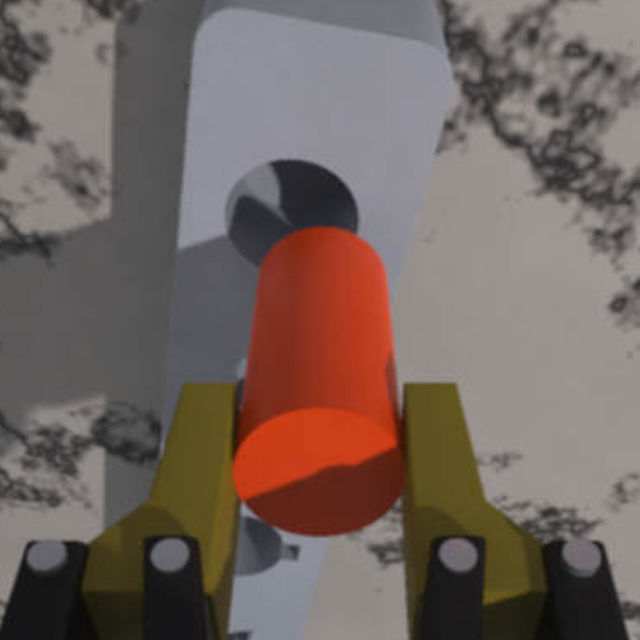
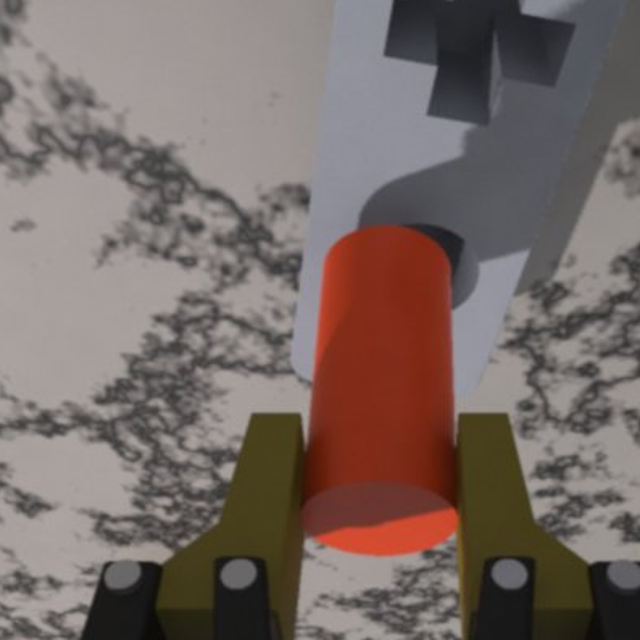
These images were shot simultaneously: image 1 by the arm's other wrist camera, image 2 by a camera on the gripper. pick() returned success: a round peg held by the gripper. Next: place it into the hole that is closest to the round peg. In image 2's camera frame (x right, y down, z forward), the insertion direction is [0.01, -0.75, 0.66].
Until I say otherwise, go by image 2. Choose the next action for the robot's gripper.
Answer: Tilt the round peg's rear end 5° towards the camera, pivoting on its tip. Move the round peg 6 mm right and 9 mm away from the camera. Then guide it straight in.
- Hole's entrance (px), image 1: (291, 220)
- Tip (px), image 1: (322, 285)
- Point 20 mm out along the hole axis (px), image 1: (287, 278)
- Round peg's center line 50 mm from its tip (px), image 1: (320, 454)
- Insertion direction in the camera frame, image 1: [-0.01, -0.65, 0.76]
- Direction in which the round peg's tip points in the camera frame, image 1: [-0.01, -0.58, 0.81]
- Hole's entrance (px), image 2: (416, 274)
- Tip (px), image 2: (386, 273)
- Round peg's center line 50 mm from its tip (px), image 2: (379, 495)
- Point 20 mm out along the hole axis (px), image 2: (417, 340)
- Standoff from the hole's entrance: 10 mm
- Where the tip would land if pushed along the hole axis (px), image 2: (387, 241)
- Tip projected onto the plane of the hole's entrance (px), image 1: (323, 256)
